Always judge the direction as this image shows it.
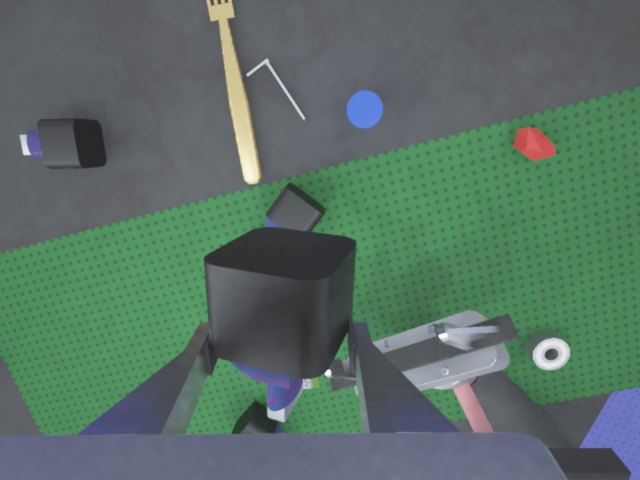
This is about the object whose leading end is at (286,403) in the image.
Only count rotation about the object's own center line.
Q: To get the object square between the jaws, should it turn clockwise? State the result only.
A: no
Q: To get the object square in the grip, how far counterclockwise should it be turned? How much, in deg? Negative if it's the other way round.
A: 19
